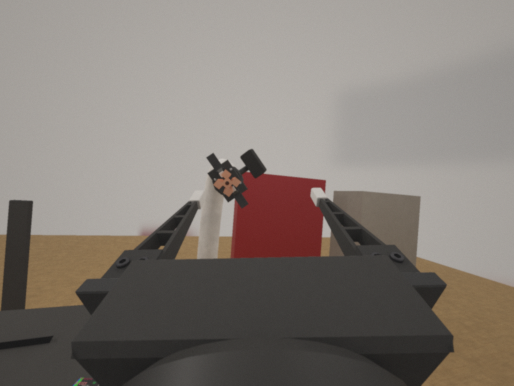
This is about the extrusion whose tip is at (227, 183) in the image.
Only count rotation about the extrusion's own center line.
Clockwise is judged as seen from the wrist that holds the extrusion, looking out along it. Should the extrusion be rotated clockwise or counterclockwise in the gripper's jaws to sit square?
counterclockwise
